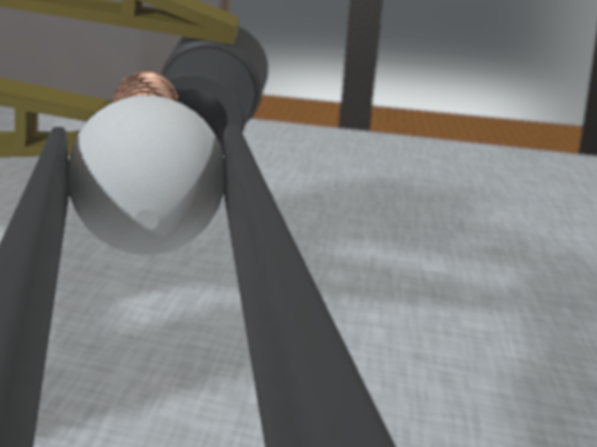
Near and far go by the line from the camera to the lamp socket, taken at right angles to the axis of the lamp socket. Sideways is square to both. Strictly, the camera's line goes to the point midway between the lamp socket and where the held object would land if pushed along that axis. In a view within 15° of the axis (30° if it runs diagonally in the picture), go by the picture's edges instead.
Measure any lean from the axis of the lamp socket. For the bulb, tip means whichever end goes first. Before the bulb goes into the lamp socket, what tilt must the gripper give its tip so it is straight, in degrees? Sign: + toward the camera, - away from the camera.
+7.3°
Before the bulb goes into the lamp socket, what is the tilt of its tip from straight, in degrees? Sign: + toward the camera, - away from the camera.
-7.3°
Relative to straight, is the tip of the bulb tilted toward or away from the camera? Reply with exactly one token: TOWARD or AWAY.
AWAY
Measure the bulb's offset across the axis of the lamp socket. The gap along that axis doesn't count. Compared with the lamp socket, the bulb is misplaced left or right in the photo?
Left
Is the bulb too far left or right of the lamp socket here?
left
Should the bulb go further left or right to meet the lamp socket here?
right
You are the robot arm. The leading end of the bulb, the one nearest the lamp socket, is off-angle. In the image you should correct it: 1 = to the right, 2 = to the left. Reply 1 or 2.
1
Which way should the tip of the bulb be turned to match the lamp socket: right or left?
Right
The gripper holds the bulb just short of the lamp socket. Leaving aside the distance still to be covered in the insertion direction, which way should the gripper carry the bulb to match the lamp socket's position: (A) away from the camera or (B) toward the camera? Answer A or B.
A
